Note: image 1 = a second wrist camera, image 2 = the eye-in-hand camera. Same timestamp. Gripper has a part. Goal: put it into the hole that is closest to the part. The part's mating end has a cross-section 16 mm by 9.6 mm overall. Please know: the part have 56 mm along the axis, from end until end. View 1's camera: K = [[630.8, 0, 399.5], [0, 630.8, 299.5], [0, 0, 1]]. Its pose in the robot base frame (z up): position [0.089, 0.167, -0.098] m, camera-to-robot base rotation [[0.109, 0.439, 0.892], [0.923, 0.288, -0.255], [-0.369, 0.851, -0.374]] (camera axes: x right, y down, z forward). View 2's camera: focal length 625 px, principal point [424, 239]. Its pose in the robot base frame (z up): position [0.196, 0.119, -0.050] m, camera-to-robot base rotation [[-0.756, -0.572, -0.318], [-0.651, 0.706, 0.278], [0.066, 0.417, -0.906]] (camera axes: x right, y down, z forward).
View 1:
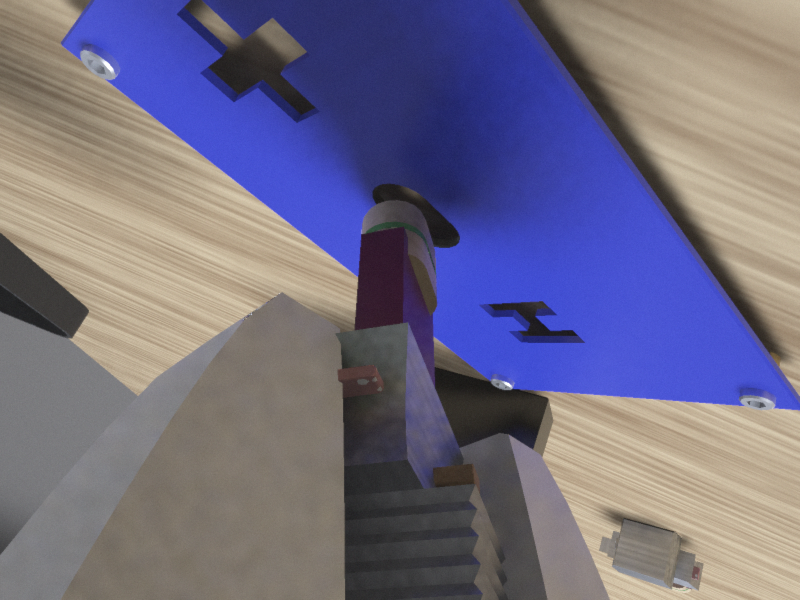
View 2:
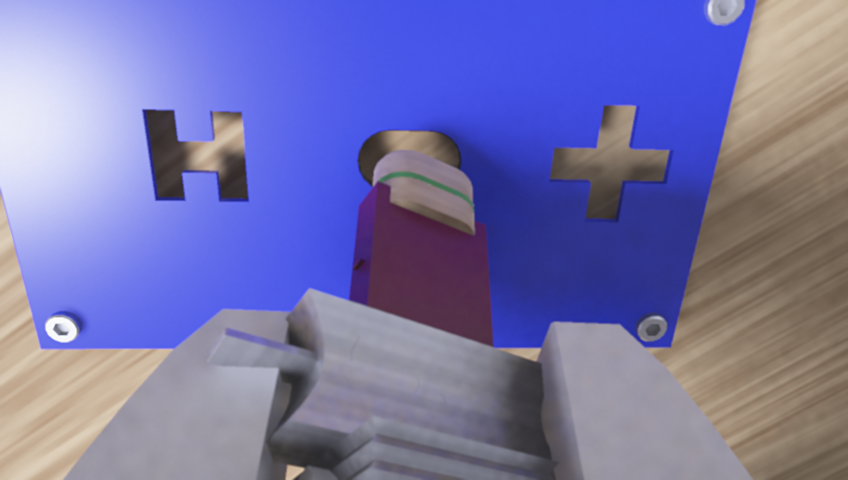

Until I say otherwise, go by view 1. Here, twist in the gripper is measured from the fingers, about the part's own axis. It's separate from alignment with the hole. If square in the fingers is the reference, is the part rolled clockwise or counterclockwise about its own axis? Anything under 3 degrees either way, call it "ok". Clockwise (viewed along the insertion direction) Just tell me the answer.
Clockwise

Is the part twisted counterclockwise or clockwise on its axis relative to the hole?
Clockwise

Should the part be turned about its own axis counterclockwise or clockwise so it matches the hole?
Counterclockwise

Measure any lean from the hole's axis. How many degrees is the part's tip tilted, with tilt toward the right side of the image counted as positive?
-17°

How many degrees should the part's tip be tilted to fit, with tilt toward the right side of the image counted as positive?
17°

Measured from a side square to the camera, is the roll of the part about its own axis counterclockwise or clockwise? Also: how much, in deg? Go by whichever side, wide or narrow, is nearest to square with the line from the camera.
Counterclockwise, 15 degrees

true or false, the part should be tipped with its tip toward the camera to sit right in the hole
true

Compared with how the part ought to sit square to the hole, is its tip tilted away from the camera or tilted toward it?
Away from the camera

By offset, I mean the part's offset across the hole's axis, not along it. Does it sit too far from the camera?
No.

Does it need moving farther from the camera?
Yes.
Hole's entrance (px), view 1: [416, 217]
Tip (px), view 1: [399, 237]
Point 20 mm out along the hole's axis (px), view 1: [367, 326]
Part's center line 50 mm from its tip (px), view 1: [394, 580]
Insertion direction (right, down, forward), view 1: [0.37, -0.85, 0.37]
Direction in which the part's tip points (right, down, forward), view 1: [0.01, -0.77, 0.64]
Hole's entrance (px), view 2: [409, 161]
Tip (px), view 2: [423, 179]
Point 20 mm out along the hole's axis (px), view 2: [416, 207]
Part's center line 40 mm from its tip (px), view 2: [419, 426]
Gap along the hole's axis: 5.5 mm
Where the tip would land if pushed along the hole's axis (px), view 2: [421, 168]
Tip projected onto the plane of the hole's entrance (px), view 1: [412, 209]

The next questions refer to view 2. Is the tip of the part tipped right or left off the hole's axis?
Right

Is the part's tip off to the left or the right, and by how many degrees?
The right, 8°
